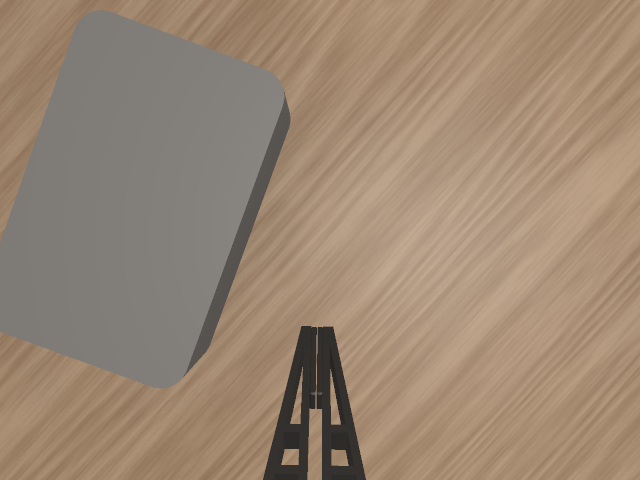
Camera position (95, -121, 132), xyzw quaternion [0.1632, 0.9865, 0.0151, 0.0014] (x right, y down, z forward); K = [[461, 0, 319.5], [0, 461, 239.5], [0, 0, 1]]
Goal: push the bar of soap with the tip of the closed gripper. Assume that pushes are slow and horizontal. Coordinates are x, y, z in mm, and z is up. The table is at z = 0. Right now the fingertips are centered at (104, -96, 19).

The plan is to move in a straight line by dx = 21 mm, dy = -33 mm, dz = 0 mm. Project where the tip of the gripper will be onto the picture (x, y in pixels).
(190, 234)

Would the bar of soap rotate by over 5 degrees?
No

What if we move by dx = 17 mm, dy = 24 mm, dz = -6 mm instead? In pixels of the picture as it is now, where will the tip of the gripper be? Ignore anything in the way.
(285, 436)
